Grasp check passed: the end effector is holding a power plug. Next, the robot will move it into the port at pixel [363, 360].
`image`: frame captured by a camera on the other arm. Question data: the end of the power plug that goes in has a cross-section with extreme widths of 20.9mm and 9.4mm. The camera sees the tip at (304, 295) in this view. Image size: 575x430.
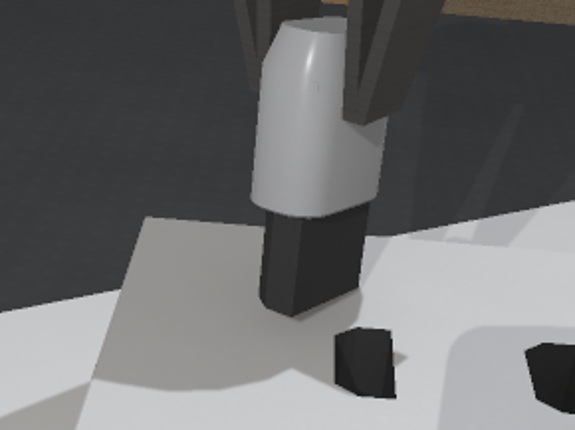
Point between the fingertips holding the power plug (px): (325, 100)
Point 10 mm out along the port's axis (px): (370, 308)
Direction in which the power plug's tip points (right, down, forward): [-0.10, 0.88, 0.47]
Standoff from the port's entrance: 2.6 mm
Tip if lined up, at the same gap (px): (365, 347)
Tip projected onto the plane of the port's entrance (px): (303, 307)
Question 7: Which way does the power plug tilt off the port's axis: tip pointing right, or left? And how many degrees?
Left, 1°
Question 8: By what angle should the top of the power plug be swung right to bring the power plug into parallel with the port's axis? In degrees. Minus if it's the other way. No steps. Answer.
-1
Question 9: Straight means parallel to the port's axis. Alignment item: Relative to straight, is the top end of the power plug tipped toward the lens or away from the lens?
The top end is tipped 8° away from the lens.
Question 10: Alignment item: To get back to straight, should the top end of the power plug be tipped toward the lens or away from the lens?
The top end should be tipped 8° toward the lens.
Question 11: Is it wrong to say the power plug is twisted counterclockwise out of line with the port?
Yes
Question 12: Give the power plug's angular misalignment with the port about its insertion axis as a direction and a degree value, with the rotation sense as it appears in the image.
clockwise 34 deg
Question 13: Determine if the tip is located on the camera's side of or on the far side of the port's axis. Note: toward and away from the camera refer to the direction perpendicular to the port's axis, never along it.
Far side
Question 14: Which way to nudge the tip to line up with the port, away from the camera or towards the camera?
Towards
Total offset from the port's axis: 19.1 mm
